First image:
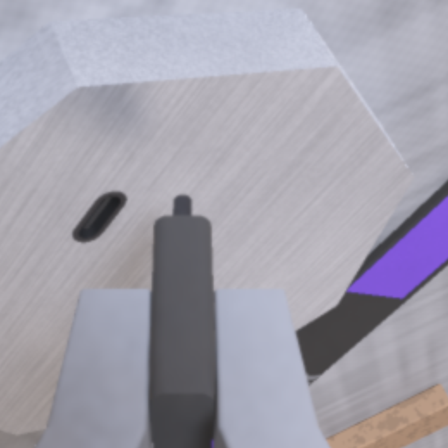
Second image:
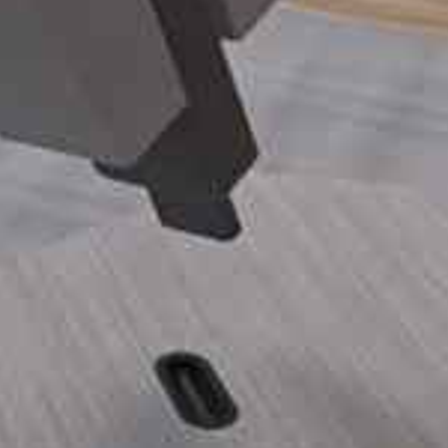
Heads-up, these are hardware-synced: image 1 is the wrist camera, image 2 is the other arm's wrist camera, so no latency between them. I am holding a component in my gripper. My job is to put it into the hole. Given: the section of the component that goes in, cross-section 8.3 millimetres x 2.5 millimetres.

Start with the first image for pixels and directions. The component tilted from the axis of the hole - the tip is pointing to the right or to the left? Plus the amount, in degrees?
Right, 17 deg

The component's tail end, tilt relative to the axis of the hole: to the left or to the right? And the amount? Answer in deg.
Left, 17 deg

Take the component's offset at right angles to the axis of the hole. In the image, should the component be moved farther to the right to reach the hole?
No

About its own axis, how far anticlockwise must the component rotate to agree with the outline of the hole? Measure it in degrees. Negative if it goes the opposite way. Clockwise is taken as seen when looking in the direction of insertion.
-34

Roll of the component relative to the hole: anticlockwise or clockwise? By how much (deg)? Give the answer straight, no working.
Anticlockwise, 34 deg

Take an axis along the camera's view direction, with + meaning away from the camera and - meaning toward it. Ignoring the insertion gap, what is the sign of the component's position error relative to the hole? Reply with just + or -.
-

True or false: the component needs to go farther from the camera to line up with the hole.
True

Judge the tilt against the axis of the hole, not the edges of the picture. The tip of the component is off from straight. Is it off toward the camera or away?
away

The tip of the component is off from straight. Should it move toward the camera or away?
toward
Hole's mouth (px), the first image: (99, 217)
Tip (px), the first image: (182, 217)
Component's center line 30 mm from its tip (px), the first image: (182, 401)
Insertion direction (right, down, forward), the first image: [-0.35, -0.81, 0.47]
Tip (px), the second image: (201, 226)
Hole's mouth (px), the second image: (195, 389)
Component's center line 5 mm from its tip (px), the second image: (184, 182)
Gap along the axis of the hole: 8.6 mm
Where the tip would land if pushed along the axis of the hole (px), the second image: (192, 312)
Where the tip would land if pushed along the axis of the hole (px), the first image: (160, 169)
